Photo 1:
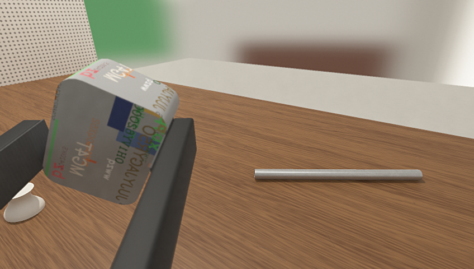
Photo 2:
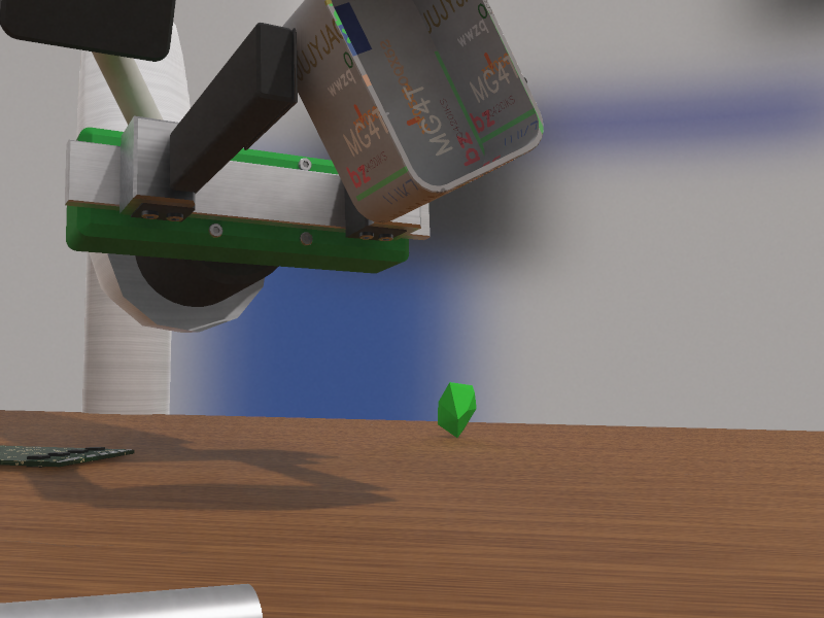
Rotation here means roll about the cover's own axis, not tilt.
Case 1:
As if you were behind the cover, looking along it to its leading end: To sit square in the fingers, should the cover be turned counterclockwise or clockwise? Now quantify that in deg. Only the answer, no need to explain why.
Counterclockwise, 28.2°

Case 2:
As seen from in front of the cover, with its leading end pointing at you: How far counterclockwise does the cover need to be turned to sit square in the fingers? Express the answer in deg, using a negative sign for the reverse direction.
-28.2
